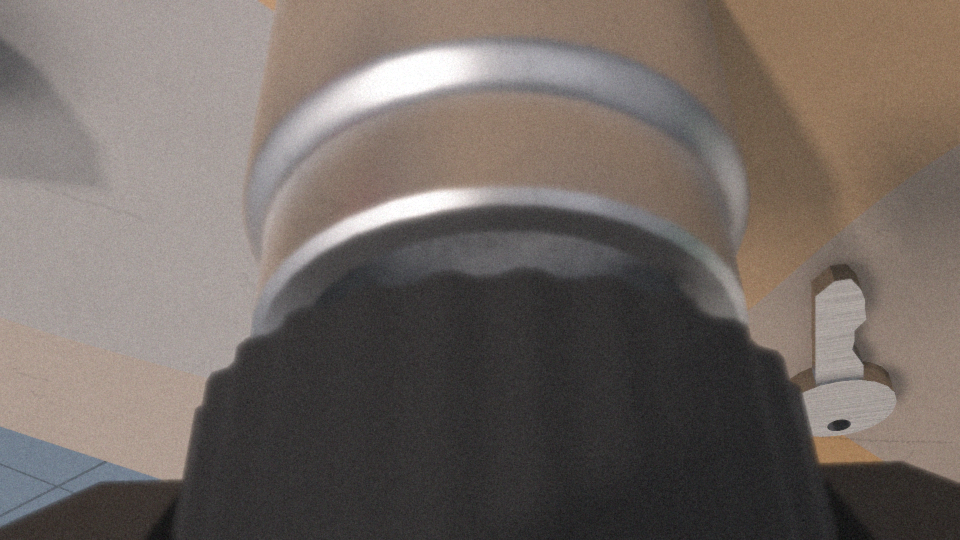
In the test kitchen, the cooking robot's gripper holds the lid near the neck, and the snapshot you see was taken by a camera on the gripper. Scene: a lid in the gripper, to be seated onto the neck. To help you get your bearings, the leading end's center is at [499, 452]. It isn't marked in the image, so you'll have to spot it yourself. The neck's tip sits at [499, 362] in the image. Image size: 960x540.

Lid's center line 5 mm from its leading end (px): [500, 510]
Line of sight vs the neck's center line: 57°
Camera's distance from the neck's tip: 8.9 cm
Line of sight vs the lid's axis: 62°
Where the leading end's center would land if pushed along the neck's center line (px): [496, 361]
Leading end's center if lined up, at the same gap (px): [502, 453]
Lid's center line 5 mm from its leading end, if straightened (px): [500, 510]
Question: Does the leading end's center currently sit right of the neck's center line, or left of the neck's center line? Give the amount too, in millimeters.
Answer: 0.3 mm left
